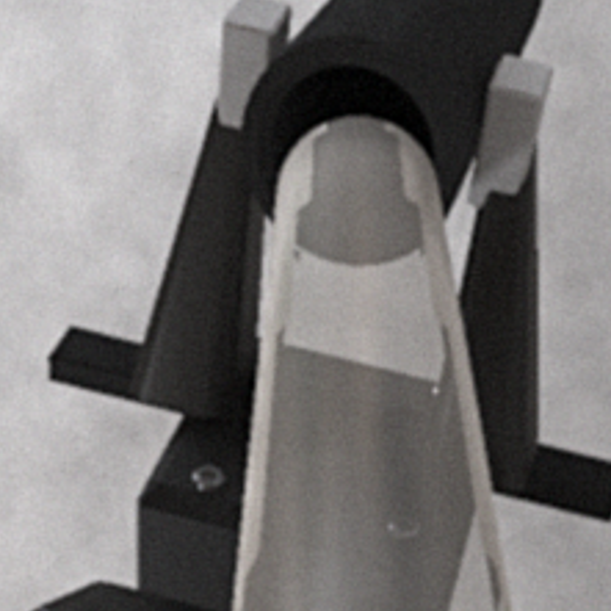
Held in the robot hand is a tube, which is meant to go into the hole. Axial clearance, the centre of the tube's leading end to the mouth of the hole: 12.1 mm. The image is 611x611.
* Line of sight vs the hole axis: 25°
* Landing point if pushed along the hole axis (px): [378, 163]
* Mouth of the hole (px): [349, 157]

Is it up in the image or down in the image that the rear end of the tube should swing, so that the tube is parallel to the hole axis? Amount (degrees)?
Down, 3°
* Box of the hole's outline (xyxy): [268, 69, 431, 238]
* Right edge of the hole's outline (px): [432, 164]
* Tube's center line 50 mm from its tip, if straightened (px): [239, 396]
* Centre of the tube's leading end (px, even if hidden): [357, 198]
